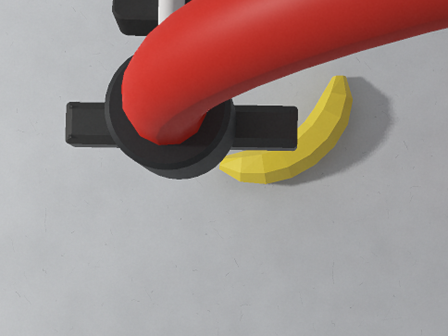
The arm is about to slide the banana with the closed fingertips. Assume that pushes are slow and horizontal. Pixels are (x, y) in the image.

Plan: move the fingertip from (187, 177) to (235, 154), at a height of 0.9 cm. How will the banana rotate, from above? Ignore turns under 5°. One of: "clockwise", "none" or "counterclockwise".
none
